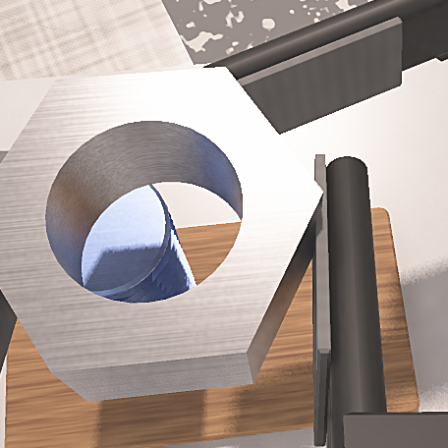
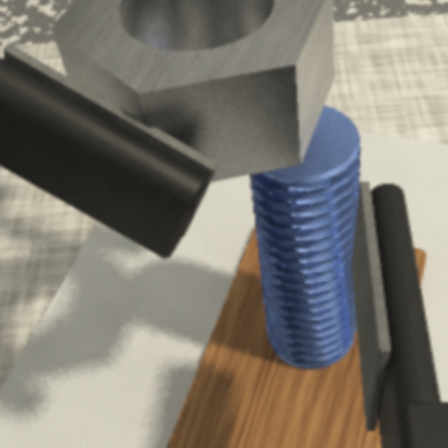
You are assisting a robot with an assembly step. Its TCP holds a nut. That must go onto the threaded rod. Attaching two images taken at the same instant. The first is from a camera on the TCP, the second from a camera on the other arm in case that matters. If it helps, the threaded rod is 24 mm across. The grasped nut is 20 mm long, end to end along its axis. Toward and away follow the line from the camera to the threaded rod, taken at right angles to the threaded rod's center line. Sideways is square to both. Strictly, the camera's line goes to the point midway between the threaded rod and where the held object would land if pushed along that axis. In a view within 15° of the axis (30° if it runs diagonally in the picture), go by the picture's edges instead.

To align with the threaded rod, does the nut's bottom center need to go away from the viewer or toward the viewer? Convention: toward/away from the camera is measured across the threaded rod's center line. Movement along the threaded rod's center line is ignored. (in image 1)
Away
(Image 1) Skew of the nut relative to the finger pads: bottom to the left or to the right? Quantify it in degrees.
0 deg
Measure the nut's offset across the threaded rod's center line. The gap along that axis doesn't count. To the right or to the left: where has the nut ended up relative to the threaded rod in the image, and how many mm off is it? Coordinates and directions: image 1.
To the right, 7 mm
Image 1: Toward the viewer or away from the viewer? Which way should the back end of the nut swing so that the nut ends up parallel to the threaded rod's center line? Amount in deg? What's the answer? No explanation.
0 deg
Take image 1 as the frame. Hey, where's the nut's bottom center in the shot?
(166, 258)
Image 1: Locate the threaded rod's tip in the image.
(99, 228)
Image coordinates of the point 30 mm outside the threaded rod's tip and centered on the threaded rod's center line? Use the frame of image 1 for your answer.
(55, 152)
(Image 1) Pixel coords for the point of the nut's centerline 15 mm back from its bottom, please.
(151, 222)
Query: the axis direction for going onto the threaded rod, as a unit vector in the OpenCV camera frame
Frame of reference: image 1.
[-0.05, 0.41, 0.91]
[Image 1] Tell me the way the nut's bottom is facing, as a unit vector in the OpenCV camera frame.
[-0.05, 0.41, 0.91]
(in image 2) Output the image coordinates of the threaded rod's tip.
(302, 137)
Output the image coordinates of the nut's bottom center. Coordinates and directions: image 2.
(212, 103)
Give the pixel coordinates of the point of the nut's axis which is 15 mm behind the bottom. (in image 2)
(201, 32)
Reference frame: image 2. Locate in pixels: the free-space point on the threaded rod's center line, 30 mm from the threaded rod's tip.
(297, 10)
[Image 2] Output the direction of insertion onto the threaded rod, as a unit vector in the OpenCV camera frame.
[0.02, 0.68, 0.73]
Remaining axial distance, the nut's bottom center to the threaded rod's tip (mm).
17 mm
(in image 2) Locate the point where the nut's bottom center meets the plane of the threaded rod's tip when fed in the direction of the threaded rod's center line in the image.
(223, 172)
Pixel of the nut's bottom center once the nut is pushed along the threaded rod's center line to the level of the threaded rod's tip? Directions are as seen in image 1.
(180, 291)
